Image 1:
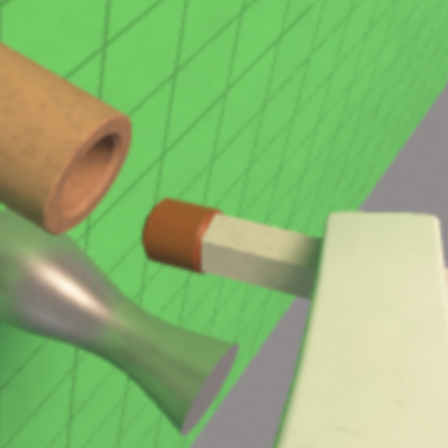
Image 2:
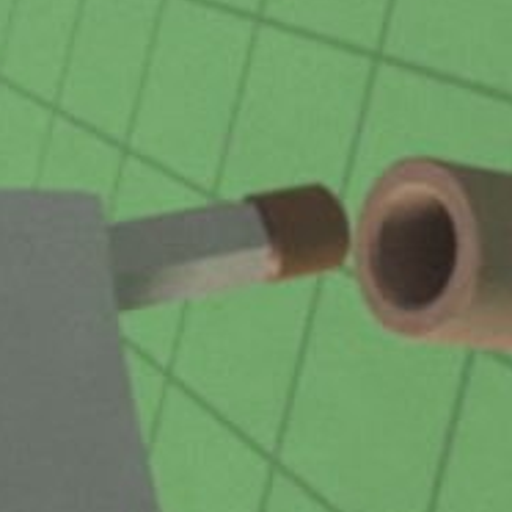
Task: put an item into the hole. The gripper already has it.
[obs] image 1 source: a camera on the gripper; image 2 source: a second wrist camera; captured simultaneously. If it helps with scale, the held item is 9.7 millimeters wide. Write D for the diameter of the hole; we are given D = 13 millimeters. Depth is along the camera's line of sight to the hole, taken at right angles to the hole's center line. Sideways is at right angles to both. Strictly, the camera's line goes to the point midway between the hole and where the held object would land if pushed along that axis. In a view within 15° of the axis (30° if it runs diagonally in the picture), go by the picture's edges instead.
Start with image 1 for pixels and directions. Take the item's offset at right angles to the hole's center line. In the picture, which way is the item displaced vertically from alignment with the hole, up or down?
Down
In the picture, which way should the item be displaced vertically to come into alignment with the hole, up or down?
Up
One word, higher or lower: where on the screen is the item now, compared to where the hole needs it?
lower
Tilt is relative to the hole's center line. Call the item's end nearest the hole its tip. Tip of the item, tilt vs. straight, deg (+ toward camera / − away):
-13°
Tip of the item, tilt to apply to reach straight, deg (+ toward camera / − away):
13°
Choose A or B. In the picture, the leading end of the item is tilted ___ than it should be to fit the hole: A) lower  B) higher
A
